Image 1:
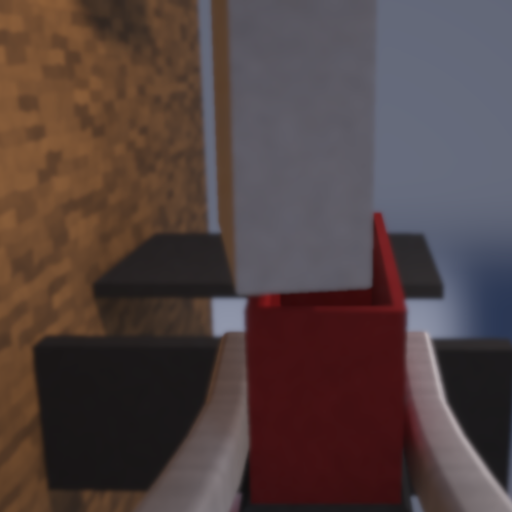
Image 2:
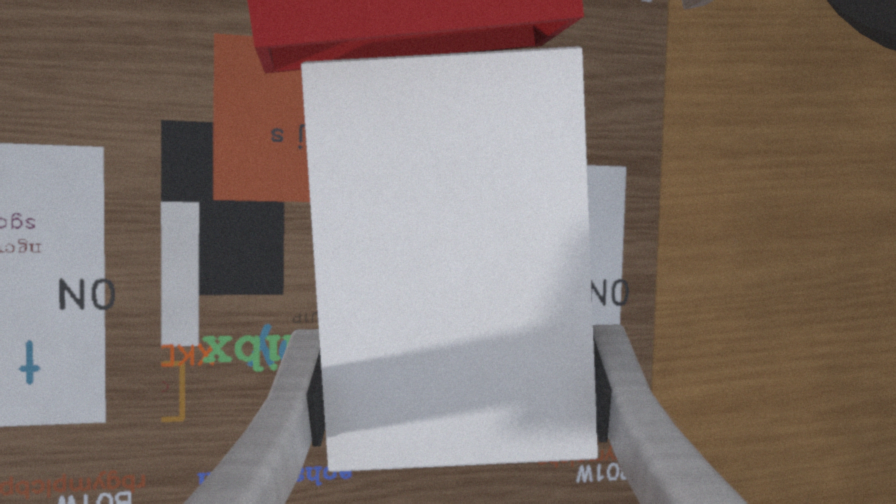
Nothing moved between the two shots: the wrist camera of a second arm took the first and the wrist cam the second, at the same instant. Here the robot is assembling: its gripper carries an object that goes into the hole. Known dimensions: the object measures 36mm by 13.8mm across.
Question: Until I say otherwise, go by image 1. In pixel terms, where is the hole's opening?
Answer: (325, 252)
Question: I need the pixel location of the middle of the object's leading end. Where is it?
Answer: (281, 251)
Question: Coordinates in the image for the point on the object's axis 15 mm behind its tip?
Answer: (280, 128)
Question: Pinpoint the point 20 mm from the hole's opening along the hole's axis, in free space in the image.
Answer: (325, 94)
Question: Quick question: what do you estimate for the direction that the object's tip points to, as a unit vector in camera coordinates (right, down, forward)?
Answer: [0.00, 0.97, 0.25]
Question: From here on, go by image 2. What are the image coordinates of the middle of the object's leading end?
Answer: (442, 63)
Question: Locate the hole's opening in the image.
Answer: (415, 46)
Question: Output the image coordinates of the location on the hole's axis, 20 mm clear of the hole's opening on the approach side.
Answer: (435, 200)
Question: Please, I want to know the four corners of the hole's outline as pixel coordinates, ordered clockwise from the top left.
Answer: (267, 48), (569, 20), (535, 45), (274, 70)
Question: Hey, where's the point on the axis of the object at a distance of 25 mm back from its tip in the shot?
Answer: (451, 244)
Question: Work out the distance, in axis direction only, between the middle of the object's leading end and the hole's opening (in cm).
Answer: 0.15
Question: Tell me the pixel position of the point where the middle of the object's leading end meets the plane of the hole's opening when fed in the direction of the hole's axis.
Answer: (440, 52)
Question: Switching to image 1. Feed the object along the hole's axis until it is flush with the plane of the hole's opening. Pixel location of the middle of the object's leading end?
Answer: (282, 262)
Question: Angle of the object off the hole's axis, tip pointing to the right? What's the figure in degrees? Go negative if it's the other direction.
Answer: 0
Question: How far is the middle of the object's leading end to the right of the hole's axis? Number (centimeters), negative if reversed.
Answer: -0.56
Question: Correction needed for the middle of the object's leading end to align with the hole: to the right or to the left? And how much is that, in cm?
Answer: 0.56 cm right
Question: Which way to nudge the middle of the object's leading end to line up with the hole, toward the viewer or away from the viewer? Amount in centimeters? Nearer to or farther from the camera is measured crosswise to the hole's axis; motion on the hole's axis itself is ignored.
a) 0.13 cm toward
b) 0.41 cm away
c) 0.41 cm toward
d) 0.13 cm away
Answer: b
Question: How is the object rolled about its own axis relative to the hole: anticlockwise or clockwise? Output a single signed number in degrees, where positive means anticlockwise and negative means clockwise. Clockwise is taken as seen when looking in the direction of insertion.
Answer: 11
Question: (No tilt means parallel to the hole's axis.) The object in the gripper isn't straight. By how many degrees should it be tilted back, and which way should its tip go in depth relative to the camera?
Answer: 4°, tip away from the camera
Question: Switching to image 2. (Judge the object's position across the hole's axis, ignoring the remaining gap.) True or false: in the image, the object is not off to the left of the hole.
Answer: True
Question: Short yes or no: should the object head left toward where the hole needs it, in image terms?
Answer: Yes
